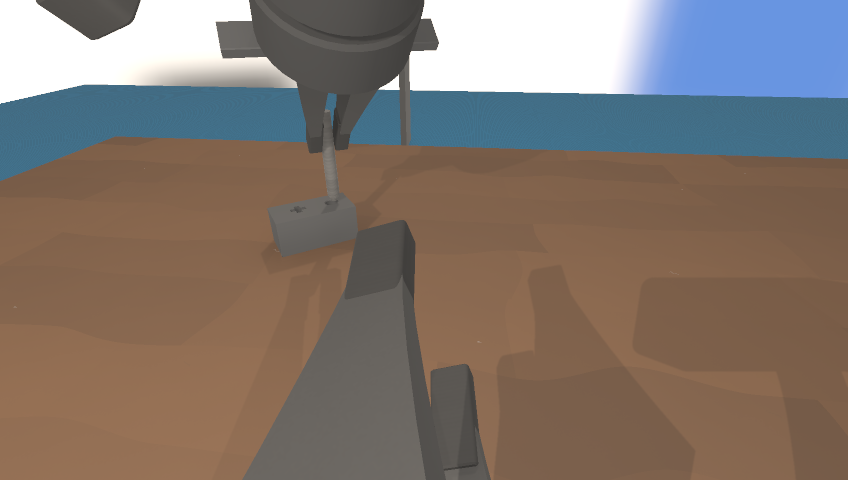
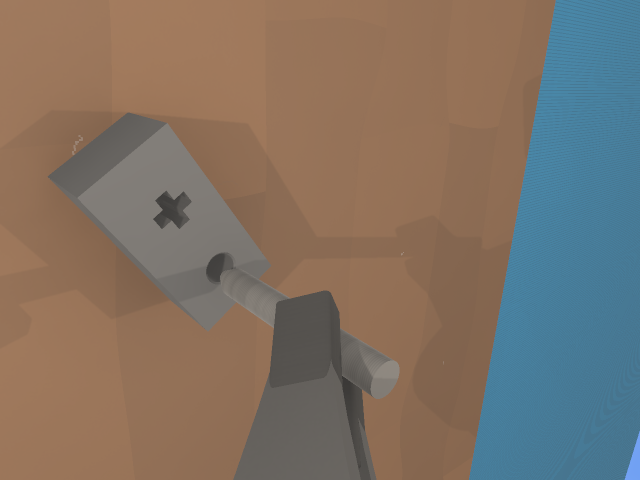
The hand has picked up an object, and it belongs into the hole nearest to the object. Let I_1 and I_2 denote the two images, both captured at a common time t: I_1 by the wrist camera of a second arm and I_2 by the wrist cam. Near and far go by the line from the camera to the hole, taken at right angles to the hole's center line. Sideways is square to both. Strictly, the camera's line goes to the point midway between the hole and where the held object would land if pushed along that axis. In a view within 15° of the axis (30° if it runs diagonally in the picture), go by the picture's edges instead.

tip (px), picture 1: [334, 199]
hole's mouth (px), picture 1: [331, 202]
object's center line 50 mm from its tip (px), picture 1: [326, 132]
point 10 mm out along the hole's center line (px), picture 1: [329, 189]
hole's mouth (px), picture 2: [221, 268]
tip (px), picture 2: [225, 276]
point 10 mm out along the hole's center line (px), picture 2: [239, 279]
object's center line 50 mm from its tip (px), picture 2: [339, 350]
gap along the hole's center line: 1.6 mm
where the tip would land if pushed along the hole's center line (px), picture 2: [223, 274]
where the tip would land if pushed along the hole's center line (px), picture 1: [334, 201]
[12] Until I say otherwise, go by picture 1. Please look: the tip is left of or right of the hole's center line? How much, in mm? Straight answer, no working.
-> right, 2.3 mm
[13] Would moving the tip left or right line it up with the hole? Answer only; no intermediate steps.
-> left
